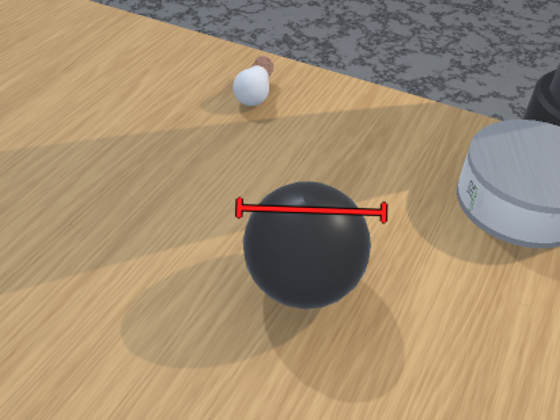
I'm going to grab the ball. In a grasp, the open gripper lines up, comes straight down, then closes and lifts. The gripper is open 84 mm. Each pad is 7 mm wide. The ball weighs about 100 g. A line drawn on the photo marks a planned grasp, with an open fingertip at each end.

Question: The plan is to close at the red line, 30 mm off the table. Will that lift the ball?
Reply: No
